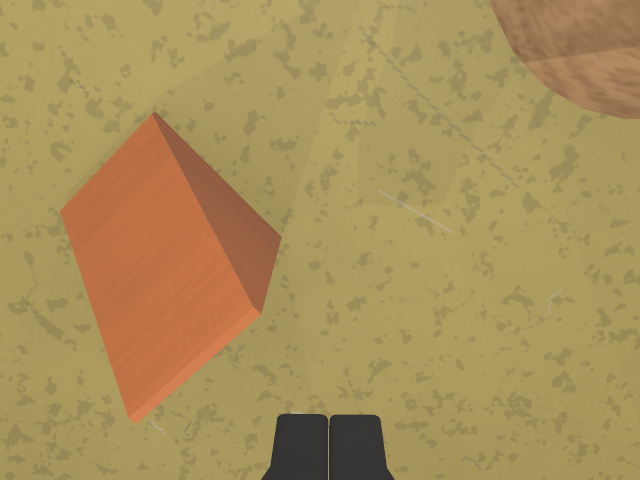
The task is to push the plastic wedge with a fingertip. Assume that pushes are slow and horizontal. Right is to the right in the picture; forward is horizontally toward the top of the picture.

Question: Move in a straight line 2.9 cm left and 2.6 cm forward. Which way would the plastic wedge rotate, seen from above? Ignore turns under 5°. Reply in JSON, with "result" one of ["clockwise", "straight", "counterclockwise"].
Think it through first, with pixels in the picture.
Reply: The push goes from (328, 449) to (181, 335).
In the picture, it goes mostly left.
The center of mass is at (176, 260). Projected to the push's height, it's at (143, 305).
The push's line passes through the center of mass.
Pushing left, through the center of mass, slides it with almost no turn.
Answer: {"result": "straight"}

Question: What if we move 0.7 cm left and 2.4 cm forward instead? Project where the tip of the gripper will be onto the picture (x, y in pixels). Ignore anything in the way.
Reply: (291, 348)

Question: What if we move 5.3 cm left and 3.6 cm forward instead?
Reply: (49, 286)

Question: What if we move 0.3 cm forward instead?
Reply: (328, 436)

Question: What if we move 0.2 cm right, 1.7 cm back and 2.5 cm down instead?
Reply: (335, 441)

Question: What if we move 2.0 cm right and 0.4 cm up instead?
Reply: (428, 465)
